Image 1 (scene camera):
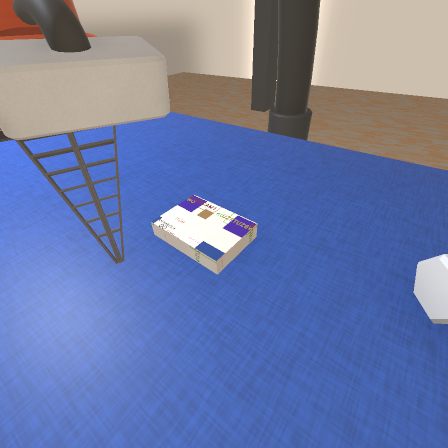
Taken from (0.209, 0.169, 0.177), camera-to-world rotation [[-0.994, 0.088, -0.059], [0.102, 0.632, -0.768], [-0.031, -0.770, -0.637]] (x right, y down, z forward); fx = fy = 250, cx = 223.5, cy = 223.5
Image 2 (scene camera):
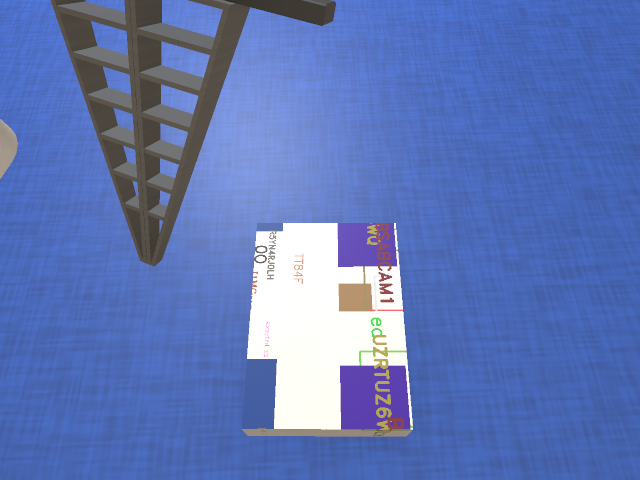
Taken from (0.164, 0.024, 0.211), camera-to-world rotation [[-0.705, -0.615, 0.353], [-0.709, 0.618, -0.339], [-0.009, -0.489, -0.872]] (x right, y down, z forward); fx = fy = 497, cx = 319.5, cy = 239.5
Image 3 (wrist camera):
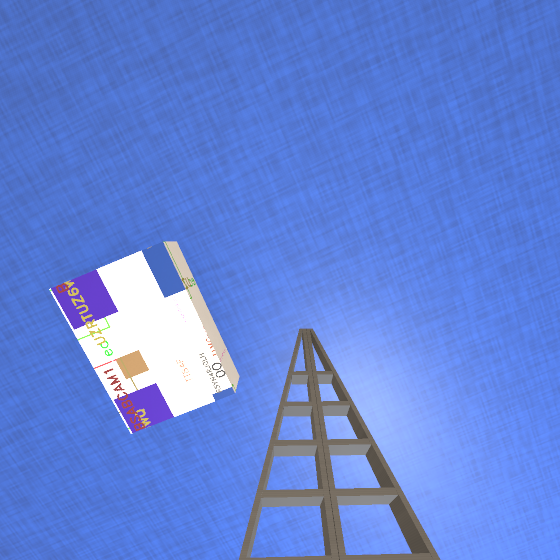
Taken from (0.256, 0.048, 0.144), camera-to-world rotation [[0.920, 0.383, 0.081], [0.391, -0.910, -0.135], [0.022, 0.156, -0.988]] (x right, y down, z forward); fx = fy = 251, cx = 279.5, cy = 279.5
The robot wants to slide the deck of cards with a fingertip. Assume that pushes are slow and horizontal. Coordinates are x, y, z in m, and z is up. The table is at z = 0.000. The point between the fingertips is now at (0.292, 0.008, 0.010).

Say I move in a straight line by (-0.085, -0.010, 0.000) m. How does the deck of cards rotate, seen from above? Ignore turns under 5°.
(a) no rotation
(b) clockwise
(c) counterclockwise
c
